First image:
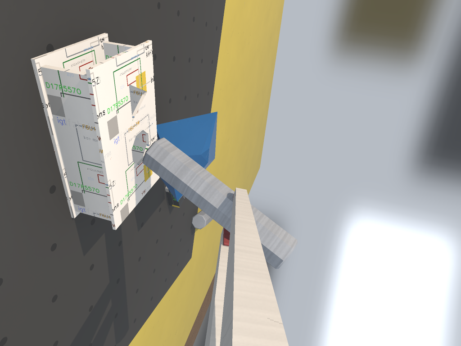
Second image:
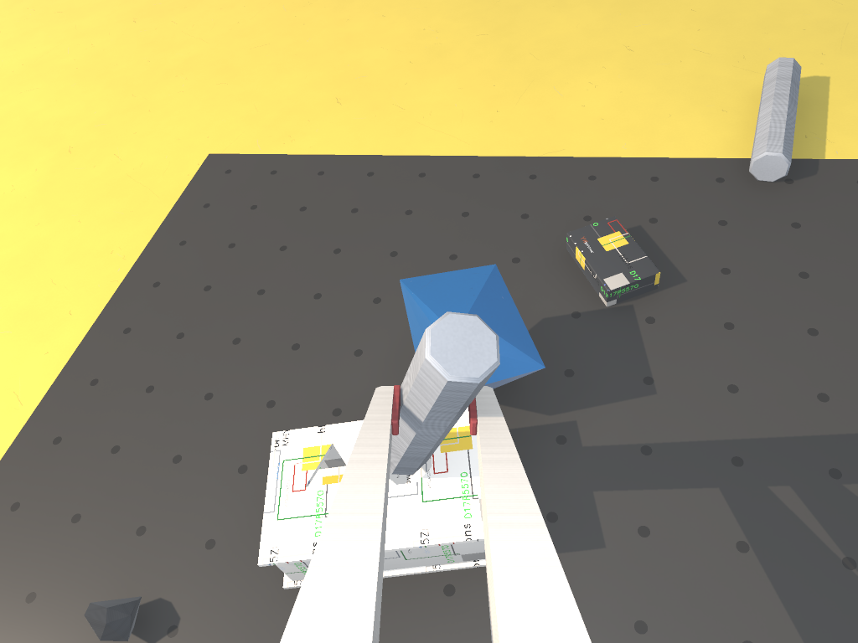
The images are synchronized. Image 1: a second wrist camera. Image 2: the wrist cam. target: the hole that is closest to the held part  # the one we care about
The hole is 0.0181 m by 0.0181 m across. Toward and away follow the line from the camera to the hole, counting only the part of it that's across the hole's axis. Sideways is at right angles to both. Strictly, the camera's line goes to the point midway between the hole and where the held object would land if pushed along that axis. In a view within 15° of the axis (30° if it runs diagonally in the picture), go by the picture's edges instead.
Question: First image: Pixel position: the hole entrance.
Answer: (140, 147)

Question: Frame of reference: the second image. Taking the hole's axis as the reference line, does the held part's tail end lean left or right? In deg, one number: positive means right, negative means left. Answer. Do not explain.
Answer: 14

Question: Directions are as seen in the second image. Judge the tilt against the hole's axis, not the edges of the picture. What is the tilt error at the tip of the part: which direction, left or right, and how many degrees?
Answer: Left, 14°

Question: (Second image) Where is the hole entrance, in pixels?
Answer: (406, 460)

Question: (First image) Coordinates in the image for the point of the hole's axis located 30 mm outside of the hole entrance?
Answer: (192, 159)

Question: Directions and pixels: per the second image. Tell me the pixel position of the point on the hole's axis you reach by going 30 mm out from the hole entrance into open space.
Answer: (388, 417)

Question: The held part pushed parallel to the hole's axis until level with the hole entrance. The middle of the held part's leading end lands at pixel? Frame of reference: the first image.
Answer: (140, 147)

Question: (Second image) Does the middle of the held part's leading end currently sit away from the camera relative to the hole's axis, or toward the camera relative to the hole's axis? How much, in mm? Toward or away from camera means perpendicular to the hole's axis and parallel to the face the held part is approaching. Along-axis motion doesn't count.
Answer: toward, 0.2 mm

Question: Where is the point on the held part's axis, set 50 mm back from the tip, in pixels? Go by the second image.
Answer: (430, 402)

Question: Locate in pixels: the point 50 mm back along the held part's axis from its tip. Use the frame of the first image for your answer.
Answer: (226, 207)

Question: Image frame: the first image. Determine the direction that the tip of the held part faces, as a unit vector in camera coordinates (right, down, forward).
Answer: [-0.79, -0.60, 0.16]

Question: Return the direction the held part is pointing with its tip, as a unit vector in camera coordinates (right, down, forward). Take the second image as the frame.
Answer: [-0.20, 0.44, 0.87]

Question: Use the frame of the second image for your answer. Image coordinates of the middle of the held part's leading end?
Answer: (402, 450)

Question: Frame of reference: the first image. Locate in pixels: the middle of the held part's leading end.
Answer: (153, 150)

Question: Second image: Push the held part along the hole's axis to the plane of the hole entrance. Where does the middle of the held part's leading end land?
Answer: (406, 460)

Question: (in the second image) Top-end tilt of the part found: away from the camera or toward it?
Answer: The top end is tilted 19° toward the camera.
